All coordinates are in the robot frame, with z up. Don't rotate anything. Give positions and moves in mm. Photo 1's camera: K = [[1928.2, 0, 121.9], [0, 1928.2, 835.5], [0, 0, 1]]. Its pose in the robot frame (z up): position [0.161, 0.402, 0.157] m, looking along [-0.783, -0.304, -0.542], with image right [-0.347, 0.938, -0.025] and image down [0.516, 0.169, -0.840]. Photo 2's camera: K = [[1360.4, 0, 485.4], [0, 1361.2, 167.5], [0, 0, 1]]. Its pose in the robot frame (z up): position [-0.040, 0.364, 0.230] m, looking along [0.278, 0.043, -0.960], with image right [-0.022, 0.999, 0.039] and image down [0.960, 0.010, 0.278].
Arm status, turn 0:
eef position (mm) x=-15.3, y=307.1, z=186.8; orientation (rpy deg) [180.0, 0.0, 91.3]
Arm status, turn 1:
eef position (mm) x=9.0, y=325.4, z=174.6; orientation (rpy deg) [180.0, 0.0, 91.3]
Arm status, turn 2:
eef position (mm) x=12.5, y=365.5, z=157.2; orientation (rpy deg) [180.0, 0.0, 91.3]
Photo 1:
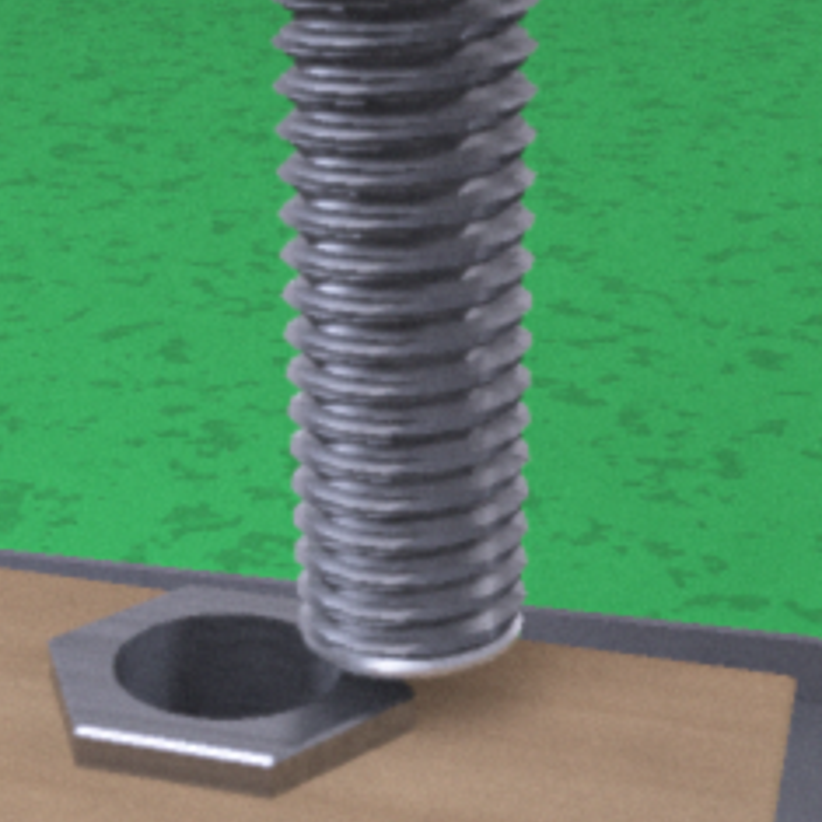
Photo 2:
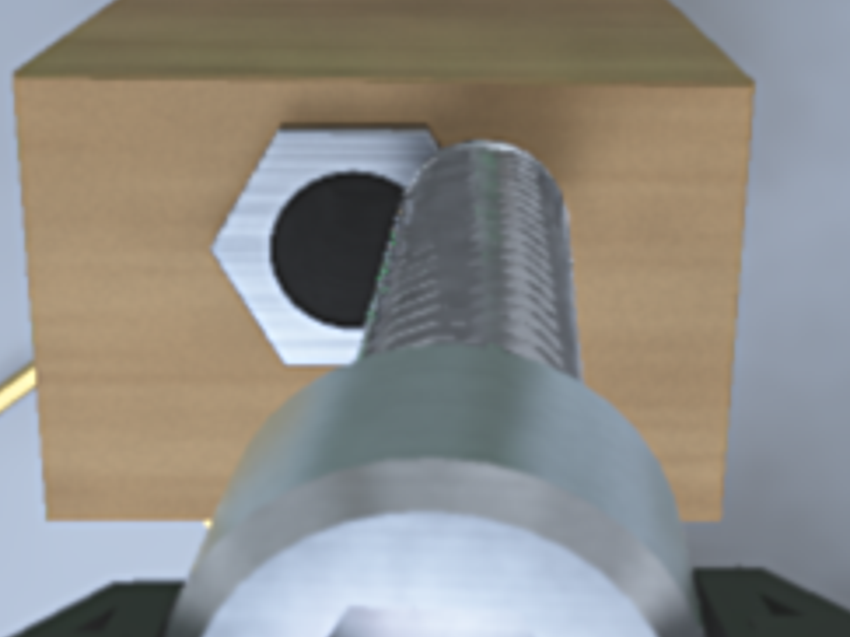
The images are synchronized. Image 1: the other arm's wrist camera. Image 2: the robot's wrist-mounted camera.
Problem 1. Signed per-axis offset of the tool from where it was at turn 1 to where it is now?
x=3.5, y=40.1, z=-17.4
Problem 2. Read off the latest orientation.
[180.0, 0.0, 91.3]
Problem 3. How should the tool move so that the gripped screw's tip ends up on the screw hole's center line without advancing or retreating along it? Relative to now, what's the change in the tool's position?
x=5.3, y=-15.4, z=0.0
